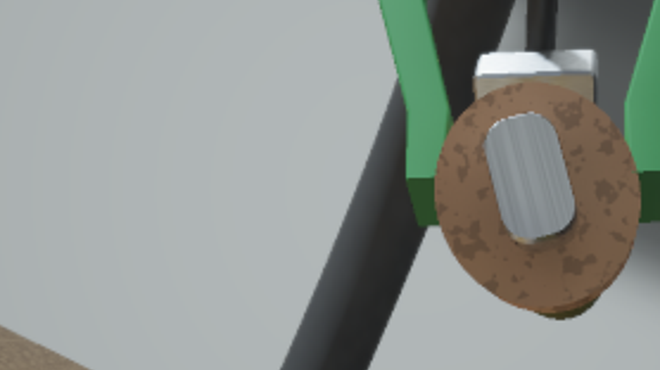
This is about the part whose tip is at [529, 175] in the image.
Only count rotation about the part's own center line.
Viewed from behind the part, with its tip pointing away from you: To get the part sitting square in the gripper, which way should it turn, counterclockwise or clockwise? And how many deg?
13.4° counterclockwise
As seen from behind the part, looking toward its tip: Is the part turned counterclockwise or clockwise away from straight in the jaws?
clockwise
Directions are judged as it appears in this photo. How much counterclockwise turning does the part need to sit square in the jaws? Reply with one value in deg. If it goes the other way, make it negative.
-13.4
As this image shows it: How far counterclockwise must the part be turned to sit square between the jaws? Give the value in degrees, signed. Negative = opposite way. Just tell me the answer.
-13.4
